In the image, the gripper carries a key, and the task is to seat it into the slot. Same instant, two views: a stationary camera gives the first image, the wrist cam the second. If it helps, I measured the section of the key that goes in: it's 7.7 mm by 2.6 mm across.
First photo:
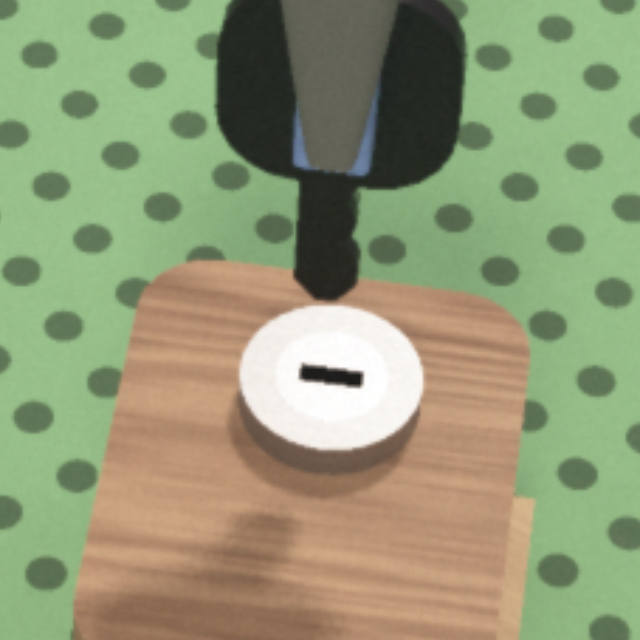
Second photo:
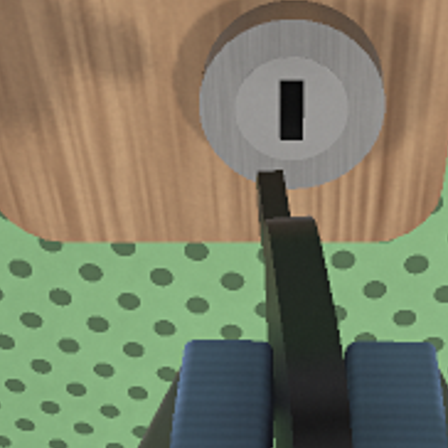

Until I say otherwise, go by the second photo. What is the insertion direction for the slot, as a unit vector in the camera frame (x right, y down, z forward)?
[0.05, -0.72, 0.69]

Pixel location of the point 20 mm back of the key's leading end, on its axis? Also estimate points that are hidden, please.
(287, 312)

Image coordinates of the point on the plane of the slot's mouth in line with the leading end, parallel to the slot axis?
(274, 101)

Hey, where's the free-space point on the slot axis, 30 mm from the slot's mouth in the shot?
(284, 270)

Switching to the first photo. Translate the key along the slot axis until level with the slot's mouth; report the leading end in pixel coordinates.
(319, 387)

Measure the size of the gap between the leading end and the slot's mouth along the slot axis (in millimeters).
17.8

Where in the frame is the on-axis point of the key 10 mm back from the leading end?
(330, 230)

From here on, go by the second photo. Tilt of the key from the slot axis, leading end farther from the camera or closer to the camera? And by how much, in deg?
1 deg farther

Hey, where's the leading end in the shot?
(268, 187)

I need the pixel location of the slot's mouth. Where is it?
(291, 110)

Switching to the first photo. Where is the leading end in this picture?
(326, 293)

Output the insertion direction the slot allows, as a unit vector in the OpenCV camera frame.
[-0.06, 0.64, 0.77]

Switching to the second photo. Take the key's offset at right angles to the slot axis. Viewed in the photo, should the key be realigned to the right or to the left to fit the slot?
Right

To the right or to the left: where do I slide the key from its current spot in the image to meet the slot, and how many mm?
To the right, 2.1 mm

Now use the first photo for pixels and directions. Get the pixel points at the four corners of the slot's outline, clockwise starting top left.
(300, 362), (365, 371), (362, 389), (297, 381)

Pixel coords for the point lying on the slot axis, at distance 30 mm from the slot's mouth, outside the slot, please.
(344, 214)

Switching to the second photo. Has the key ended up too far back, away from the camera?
No

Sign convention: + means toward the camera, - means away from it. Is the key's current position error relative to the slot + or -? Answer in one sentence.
The error is +.

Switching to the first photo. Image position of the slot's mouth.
(331, 376)
